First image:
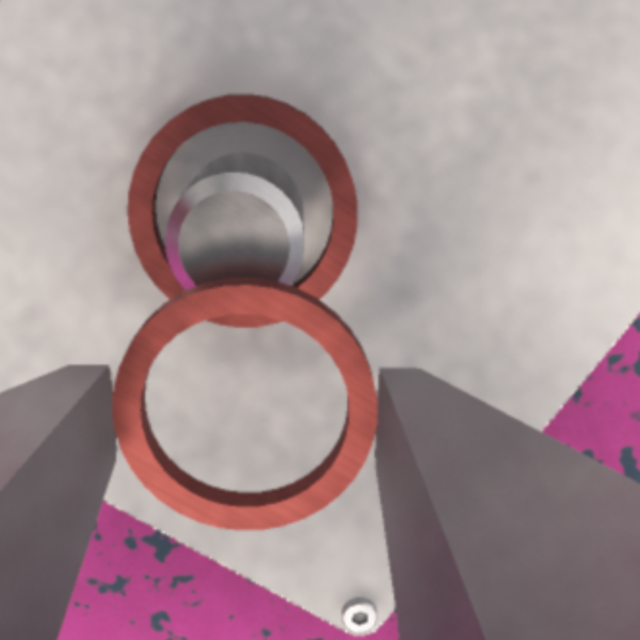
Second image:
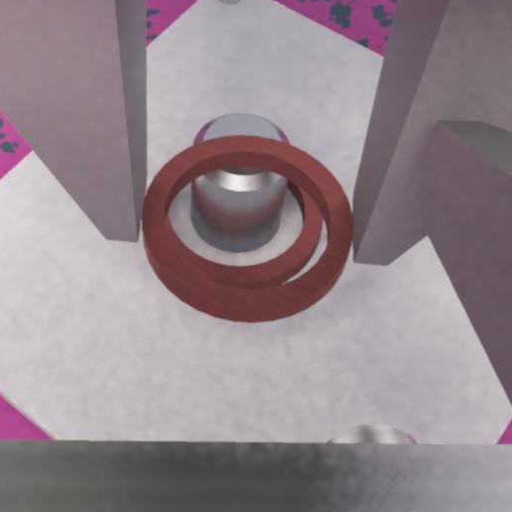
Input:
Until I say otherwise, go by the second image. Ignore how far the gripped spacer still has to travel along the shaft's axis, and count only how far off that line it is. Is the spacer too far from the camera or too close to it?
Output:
Too close to the camera, by 21 mm.
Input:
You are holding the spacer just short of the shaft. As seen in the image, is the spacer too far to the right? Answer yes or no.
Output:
Yes
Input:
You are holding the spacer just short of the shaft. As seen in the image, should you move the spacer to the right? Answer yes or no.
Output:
No
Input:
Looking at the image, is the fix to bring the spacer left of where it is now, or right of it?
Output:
The fix is to bring it left.
